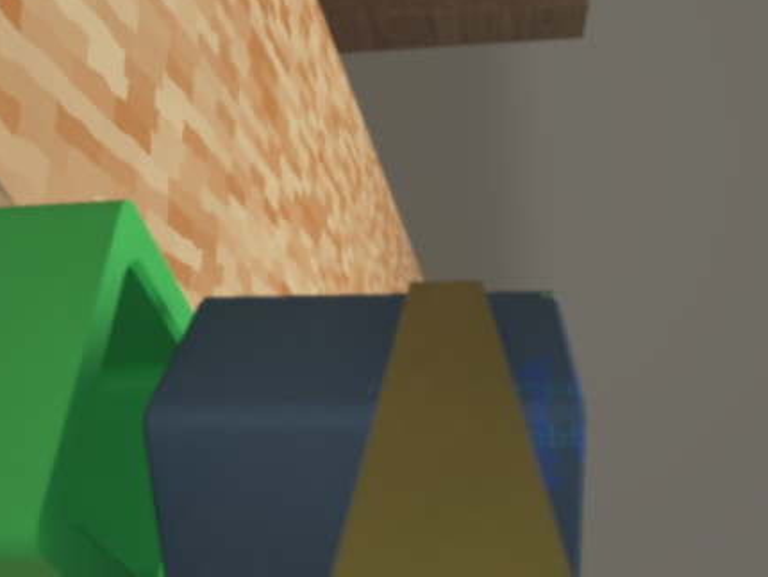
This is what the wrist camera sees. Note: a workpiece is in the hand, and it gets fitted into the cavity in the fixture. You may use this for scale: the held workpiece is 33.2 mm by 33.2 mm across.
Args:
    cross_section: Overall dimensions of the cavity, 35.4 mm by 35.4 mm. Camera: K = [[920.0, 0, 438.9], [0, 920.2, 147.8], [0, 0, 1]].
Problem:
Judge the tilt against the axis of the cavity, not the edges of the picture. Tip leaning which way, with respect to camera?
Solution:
Toward the camera.
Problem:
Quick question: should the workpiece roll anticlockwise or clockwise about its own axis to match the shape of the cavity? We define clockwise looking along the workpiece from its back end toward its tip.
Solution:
anticlockwise
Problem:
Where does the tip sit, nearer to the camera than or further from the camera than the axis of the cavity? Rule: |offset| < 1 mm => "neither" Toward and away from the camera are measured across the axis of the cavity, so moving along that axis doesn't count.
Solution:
further
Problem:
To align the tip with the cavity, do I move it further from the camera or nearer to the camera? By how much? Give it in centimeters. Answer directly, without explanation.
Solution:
nearer, 0.38 cm
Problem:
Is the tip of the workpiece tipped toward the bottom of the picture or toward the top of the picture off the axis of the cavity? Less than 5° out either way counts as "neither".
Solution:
neither
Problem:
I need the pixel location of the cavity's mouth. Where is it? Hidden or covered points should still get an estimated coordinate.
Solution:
[147, 426]
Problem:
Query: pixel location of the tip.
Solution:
[186, 444]
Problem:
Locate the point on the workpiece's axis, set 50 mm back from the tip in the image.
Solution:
[527, 438]
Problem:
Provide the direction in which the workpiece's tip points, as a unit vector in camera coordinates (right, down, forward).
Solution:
[-1.00, 0.02, 0.00]
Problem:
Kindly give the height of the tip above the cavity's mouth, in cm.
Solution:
0.46 cm
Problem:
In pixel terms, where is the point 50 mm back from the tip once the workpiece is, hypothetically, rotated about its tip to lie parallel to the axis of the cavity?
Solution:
[528, 429]
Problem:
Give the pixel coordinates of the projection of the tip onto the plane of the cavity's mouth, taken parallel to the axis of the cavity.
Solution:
[156, 445]
